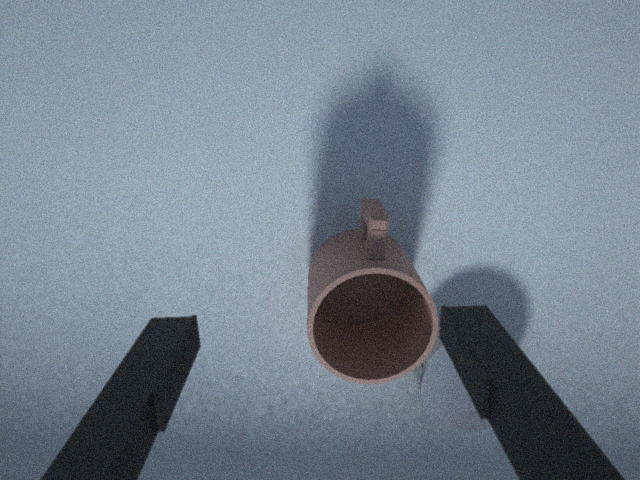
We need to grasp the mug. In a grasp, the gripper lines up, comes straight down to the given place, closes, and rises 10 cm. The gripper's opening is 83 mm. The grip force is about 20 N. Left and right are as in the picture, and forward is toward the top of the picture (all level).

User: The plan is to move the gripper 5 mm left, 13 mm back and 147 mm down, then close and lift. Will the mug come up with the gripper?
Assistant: No.

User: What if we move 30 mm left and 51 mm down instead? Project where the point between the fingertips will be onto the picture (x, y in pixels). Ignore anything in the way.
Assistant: (251, 269)

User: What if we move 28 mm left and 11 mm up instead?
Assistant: (231, 344)
